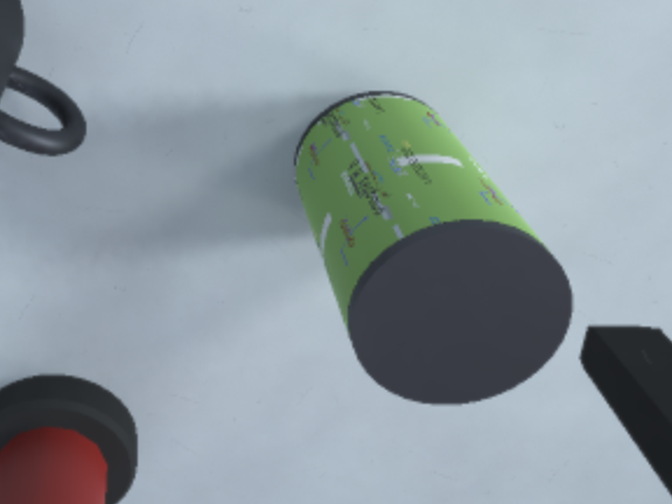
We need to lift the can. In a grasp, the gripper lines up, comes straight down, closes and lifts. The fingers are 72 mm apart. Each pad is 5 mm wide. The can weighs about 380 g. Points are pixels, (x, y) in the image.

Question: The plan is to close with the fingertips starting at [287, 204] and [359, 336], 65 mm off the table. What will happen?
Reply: It slips out as the fingers close.
